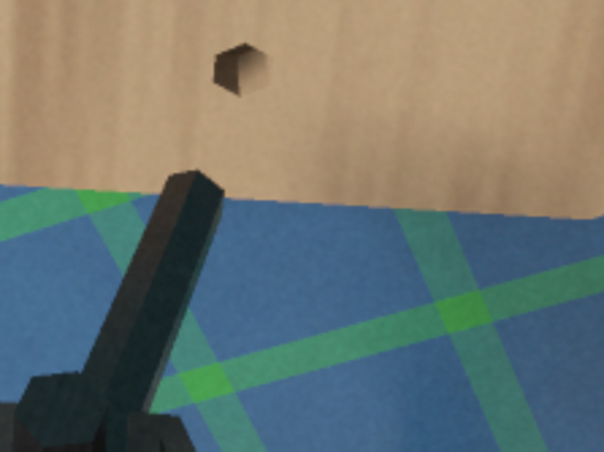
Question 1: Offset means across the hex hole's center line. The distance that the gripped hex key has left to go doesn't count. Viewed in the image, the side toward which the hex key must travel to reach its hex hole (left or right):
Right

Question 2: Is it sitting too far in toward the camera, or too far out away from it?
Too far in toward the camera

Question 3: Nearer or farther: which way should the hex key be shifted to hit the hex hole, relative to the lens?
Farther

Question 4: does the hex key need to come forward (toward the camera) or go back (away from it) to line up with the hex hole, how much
back, 0.6 mm

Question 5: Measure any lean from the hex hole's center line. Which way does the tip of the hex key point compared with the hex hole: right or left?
Right

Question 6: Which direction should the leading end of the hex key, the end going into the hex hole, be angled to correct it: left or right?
left
